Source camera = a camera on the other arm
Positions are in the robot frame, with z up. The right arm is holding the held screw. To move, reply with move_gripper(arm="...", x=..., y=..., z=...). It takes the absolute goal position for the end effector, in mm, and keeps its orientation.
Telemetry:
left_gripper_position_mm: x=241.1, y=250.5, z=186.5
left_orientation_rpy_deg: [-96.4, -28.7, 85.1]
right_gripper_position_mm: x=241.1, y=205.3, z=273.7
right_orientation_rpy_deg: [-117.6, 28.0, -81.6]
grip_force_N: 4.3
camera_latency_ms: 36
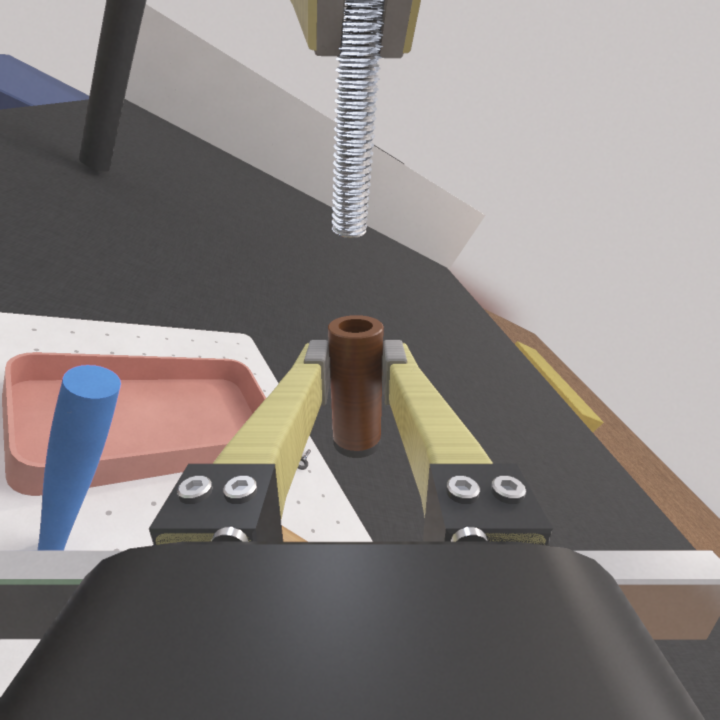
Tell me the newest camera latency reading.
36 ms
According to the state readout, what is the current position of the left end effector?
x=241.1, y=250.5, z=186.5
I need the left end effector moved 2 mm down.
move_gripper(arm="left", x=241.1, y=250.5, z=184.5)
